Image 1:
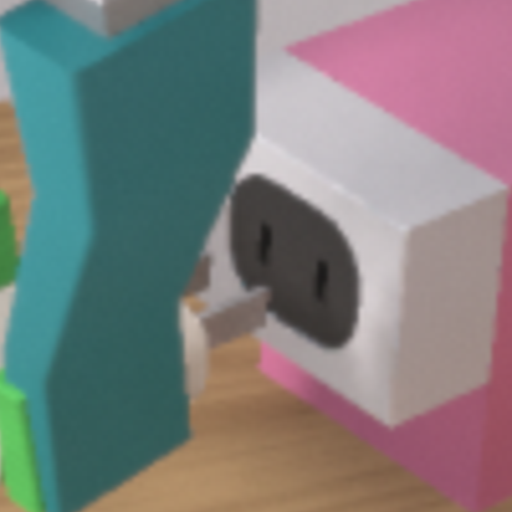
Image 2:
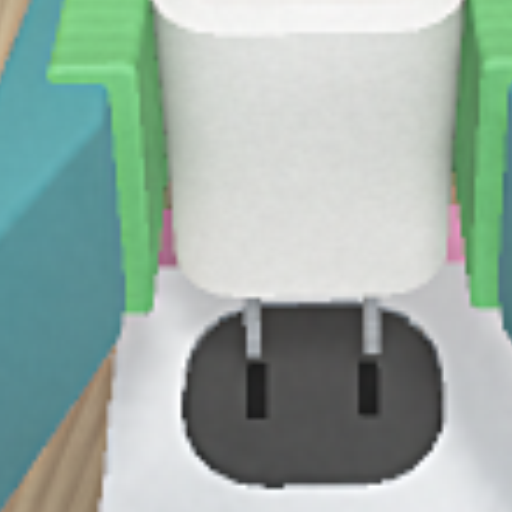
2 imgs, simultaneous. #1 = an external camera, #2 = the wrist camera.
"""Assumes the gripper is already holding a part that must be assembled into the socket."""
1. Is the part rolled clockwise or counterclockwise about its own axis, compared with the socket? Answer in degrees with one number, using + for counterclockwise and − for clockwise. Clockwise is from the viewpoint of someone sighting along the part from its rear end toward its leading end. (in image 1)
0

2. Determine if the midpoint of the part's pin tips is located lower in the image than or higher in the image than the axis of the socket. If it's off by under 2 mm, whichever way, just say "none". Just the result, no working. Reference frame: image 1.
none
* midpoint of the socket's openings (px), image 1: (292, 262)
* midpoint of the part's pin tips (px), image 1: (237, 286)
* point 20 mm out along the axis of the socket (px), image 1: (190, 305)
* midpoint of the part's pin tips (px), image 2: (312, 331)
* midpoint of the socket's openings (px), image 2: (313, 389)
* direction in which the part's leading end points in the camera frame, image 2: [0.00, 0.78, 0.63]
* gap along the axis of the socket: 10.9 mm
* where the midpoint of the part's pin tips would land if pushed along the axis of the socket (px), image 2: (313, 388)
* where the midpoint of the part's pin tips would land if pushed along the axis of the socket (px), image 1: (292, 263)
